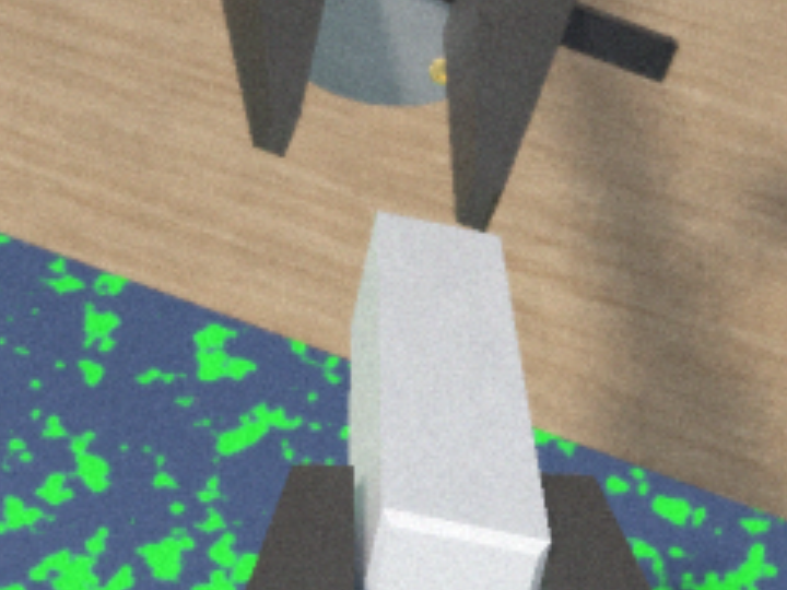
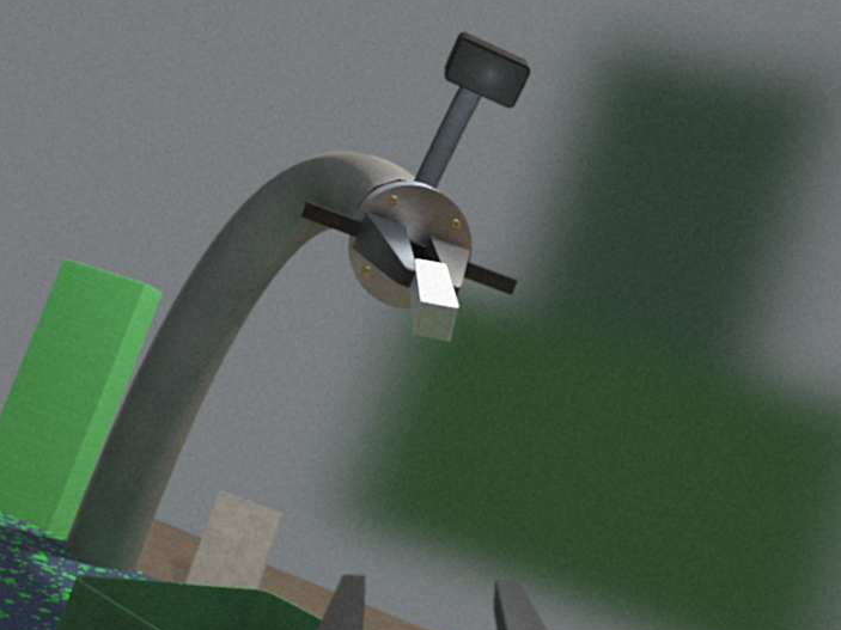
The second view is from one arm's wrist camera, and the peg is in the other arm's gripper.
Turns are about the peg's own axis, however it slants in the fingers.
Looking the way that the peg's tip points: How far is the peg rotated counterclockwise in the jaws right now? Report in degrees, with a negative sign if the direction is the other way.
-10
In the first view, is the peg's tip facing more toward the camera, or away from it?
away
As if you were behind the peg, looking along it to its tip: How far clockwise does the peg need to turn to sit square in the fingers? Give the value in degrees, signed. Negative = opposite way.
-10
